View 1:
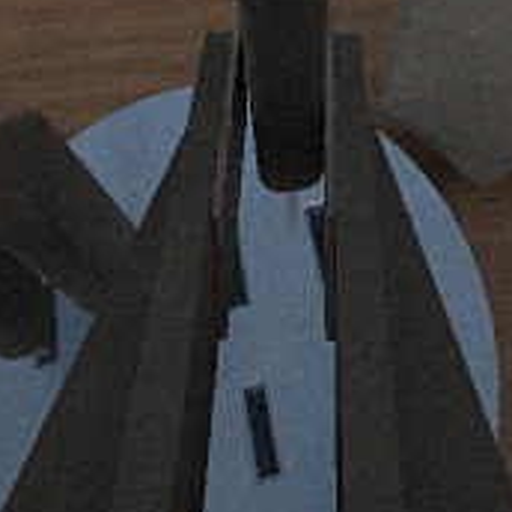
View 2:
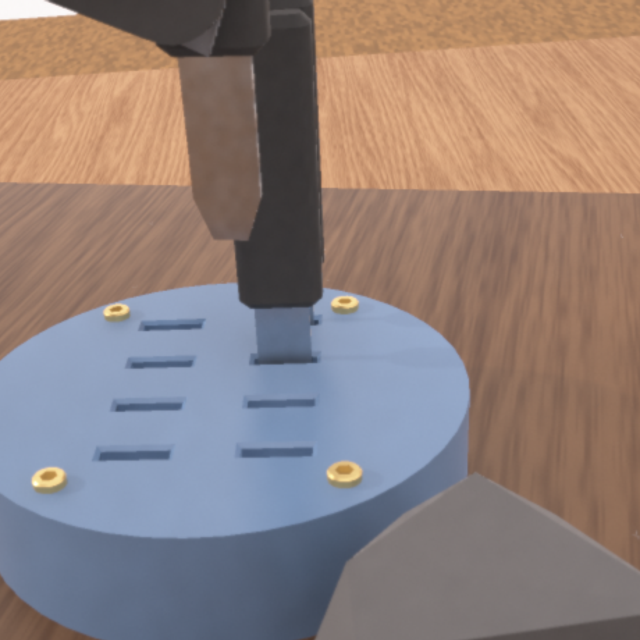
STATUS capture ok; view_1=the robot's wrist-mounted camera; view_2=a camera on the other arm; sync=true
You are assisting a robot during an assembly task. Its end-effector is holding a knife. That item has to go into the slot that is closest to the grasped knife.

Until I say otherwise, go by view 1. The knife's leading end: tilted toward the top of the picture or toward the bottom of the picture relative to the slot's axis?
Down
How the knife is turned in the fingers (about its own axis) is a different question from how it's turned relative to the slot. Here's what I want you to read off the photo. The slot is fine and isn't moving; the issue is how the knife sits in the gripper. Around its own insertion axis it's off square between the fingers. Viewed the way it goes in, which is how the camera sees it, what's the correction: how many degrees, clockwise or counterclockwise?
9.1 degrees clockwise
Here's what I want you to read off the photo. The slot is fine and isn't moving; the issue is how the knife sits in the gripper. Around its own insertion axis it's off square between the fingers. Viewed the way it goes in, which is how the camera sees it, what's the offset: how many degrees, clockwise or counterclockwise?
9.1 degrees counterclockwise
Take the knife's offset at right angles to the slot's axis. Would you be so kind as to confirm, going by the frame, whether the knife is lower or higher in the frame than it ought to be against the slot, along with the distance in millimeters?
Lower, 6.0 mm
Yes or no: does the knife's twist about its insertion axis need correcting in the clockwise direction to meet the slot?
No
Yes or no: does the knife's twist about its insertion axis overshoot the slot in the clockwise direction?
Yes
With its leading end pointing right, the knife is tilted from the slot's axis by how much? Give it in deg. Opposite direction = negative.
-5.4
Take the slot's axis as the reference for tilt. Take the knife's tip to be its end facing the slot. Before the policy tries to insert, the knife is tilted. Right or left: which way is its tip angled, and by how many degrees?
Left, 5.4 degrees
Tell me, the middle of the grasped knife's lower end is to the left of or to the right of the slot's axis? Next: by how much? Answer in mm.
Left, 1.8 mm
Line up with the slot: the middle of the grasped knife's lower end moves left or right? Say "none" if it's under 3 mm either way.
none
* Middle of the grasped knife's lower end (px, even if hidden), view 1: [289, 210]
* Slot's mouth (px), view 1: [322, 240]
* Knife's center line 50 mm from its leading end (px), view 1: [282, 70]
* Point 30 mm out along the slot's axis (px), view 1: [307, 192]
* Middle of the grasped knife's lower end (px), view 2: [231, 239]
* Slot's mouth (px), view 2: [276, 449]
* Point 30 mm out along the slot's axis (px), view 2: [265, 304]
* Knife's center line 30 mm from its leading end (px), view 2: [215, 66]
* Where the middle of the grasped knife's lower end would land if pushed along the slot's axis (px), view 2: [248, 441]
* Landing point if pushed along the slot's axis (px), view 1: [313, 274]
